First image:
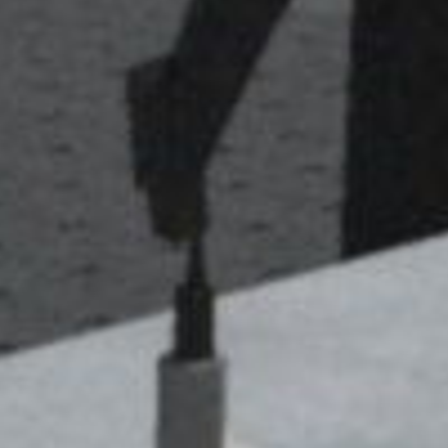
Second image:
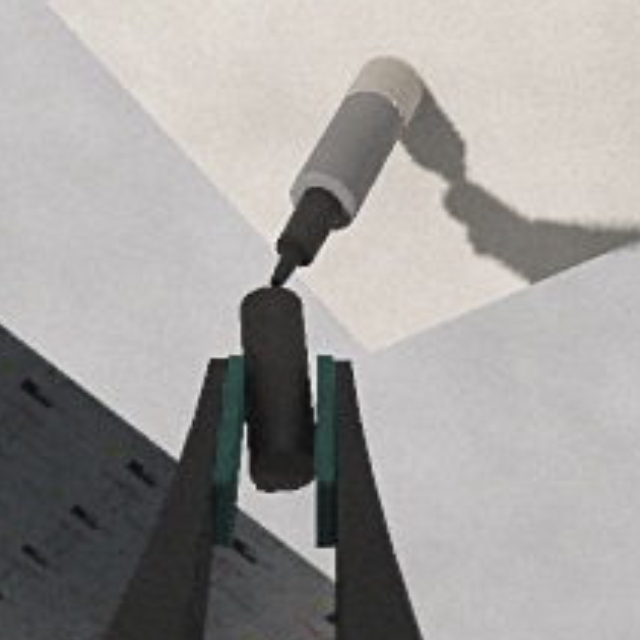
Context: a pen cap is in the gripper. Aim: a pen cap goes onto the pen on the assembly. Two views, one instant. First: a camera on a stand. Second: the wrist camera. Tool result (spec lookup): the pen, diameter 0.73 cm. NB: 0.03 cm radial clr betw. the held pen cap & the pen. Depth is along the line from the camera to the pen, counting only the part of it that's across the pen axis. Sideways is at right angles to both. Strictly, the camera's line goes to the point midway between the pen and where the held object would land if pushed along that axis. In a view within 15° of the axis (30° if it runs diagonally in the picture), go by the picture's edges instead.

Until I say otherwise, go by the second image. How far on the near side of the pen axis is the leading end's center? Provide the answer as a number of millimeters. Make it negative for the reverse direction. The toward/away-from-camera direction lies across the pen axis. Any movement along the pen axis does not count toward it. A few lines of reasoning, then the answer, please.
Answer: The second image: leading end at [271, 306], pen at [275, 284]
The first image: leading end at [179, 226], pen at [196, 239]
Let g be the gap along the axis, d the offset away from the second image's camera, and s the offset to the right in the second image
s ≈ 1.1 mm
In the second image it looks 3.4 mm out along the axis: 0.74 g + 0.68 d = 3.4
In the first image it looks -3.0 mm across the axis (right is positive): -0.9 d - 0.44 s = -3.0
Solving: g = 2.0 mm, d = 2.8 mm
Answer: -2.8
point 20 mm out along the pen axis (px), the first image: [201, 121]
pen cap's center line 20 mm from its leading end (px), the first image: [172, 129]
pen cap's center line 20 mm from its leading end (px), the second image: [279, 407]
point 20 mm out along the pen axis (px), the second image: [224, 372]
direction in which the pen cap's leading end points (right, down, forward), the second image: [-0.08, -0.76, 0.64]
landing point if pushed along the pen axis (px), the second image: [275, 298]
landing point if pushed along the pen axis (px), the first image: [179, 238]

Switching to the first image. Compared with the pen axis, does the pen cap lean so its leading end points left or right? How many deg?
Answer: 5° right
